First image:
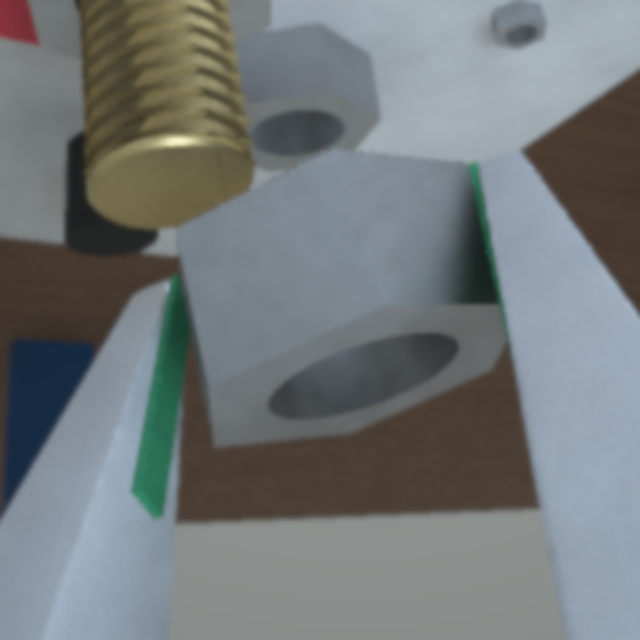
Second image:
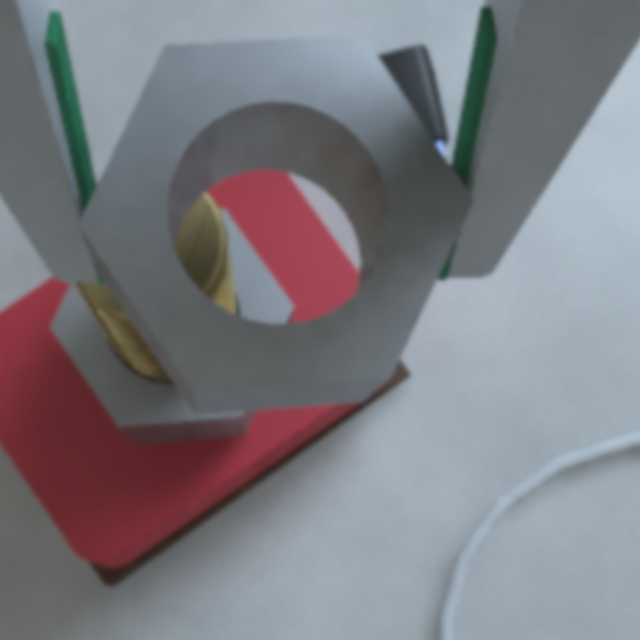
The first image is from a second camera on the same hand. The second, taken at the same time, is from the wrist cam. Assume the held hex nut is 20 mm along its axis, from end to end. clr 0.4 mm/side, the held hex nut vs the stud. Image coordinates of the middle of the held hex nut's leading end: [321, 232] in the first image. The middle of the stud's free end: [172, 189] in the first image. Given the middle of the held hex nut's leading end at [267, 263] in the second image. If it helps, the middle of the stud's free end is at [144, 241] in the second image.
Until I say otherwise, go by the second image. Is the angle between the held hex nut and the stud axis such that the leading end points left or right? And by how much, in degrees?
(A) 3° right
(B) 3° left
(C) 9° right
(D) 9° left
B

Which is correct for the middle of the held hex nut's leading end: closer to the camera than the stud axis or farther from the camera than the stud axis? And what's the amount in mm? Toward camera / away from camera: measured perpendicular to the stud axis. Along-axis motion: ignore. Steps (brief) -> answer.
The second image: leading end at [267, 263], stud at [144, 241]
The first image: leading end at [321, 232], stud at [172, 189]
Let g be the gap along the axis, d the offset away from the second image's camera, and s the offset to the right in the second image
s ≈ 15.9 mm
In the second image it looks -7.8 mm out along the axis: 0.38 g + 0.92 d - 0.13 s = -7.8
In the first image it looks 8.4 mm out along the axis: 0.85 g - 0.41 d - 0.32 s = 8.4
Solving: g = 10.7 mm, d = -10.7 mm
Answer: Closer, 10.7 mm

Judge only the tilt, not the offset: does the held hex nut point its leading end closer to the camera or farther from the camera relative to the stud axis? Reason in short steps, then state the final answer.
If it were straight, the held hex nut would be seen about 20° from end-on
It's seen about 16° from end-on
Its rear end leans 20 - 16 = 4° closer to the camera, so its leading end points farther from the camera
Answer: Farther
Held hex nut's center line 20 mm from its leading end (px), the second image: [278, 213]
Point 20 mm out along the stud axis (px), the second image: [123, 180]
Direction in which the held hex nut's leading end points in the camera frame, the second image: [-0.07, -0.01, 1.00]
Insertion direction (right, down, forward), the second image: [0.01, 0.07, 1.00]
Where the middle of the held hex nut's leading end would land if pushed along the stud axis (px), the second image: [268, 289]
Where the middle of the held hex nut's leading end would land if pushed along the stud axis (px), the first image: [307, 166]

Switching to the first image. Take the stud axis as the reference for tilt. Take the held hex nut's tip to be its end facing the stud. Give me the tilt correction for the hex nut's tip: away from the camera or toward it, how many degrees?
Away from the camera, 2°

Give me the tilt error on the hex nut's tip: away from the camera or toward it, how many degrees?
Toward the camera, 2°
